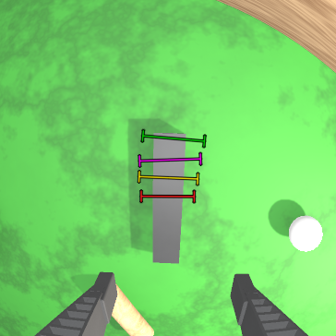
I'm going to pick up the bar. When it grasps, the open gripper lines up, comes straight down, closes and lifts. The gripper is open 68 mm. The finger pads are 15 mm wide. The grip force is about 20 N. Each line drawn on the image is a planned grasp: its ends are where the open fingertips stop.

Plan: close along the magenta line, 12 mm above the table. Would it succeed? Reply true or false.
true
